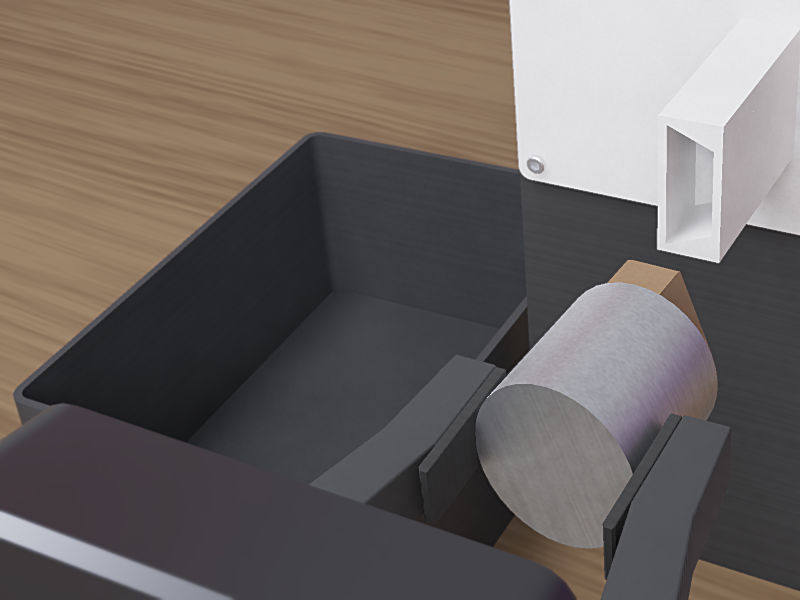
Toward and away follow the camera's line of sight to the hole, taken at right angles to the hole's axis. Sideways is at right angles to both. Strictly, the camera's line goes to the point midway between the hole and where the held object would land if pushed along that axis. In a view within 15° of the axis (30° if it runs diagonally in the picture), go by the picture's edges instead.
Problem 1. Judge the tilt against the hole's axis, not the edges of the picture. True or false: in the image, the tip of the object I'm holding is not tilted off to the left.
True
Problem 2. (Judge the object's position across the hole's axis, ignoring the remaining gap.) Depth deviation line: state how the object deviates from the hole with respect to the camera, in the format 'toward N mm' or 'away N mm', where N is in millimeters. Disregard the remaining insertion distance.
away 4 mm
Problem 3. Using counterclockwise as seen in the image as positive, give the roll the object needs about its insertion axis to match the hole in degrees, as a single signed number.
-23
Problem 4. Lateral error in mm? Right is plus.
13 mm
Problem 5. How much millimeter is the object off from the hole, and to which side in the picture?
13 mm to the right
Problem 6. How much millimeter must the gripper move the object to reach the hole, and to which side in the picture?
13 mm to the left
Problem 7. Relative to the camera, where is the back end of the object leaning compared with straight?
Toward the camera
